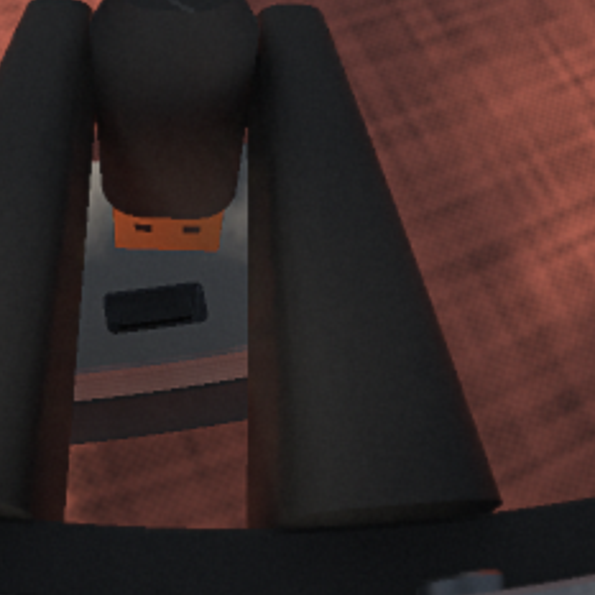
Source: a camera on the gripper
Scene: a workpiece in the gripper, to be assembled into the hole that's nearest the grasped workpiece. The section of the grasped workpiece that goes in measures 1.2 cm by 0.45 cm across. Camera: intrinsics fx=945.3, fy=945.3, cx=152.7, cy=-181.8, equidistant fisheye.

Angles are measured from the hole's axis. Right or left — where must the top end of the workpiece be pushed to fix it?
It must be pushed to the right.
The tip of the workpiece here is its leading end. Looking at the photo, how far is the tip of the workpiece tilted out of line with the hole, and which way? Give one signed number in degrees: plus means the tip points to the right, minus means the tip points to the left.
3°
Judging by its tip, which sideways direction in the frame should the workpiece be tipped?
Left
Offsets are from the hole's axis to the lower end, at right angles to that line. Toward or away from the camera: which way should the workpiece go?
Toward the camera
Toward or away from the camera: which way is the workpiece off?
Away from the camera
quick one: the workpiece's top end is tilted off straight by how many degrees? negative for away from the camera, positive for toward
-3°
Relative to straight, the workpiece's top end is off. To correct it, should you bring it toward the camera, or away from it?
toward
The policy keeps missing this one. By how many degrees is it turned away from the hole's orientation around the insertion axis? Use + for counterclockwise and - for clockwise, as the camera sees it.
-12°
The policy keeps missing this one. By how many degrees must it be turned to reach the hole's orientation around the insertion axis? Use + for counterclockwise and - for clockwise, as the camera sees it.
12°
